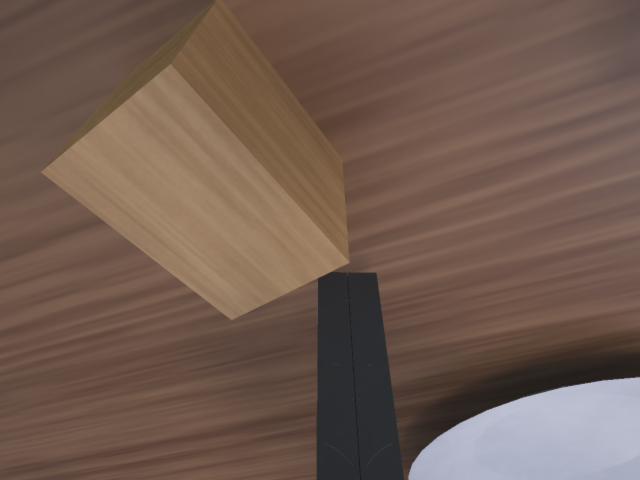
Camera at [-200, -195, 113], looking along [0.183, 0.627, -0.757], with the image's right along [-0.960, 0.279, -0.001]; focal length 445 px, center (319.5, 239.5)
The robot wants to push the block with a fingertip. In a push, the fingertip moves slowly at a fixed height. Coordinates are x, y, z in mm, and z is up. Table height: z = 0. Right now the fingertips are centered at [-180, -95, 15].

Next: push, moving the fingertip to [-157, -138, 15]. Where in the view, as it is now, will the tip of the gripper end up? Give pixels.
[224, 189]

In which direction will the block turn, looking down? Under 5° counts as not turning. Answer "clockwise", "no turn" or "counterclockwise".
clockwise

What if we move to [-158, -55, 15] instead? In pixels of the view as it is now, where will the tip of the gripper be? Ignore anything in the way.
[316, 363]
